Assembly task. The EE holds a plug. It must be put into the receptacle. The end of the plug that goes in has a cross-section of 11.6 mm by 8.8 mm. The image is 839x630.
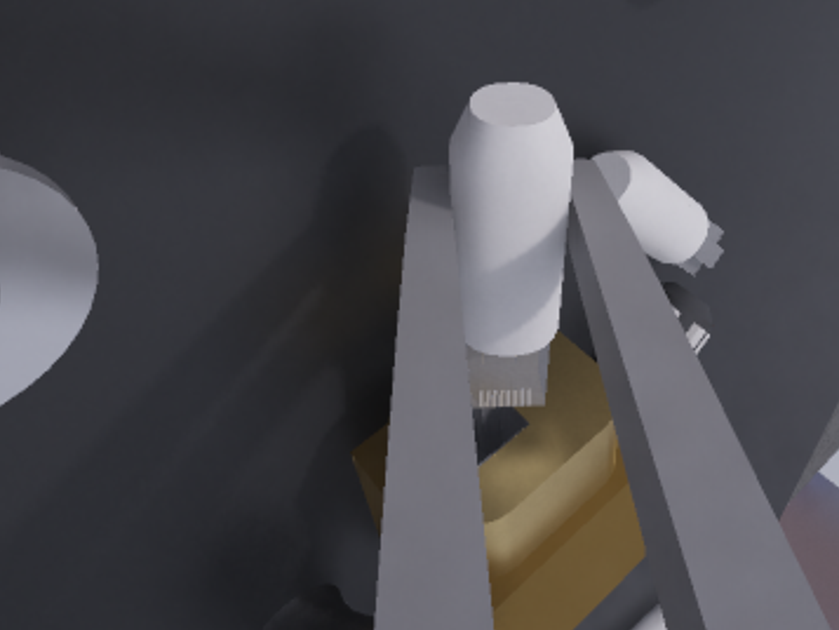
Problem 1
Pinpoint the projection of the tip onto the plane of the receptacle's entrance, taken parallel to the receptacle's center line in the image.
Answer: (504, 414)
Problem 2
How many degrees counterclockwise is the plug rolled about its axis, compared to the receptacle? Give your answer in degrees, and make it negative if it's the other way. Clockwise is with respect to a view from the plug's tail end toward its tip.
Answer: -36
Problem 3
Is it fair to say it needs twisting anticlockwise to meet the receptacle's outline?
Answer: Yes
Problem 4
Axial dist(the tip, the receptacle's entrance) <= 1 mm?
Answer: No
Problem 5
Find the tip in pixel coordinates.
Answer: (501, 388)
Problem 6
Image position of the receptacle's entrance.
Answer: (482, 432)
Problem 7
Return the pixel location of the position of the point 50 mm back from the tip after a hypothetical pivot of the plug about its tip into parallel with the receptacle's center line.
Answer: (472, 130)
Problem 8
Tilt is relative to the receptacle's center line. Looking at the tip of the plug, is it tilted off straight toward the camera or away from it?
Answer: Toward
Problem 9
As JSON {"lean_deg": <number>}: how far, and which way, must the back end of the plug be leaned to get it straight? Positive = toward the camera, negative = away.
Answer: {"lean_deg": 4}
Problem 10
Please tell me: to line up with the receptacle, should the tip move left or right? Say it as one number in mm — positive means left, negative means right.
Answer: 3.7
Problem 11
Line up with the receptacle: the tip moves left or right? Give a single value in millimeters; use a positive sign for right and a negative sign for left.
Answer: -3.7
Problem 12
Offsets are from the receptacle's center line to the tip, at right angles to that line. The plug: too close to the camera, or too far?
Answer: Too far
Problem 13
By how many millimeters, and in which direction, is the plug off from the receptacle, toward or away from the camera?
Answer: 2.4 mm away from the camera
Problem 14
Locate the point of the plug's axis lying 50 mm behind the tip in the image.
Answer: (512, 106)
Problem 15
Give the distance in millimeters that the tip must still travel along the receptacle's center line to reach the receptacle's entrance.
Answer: 7.0 mm
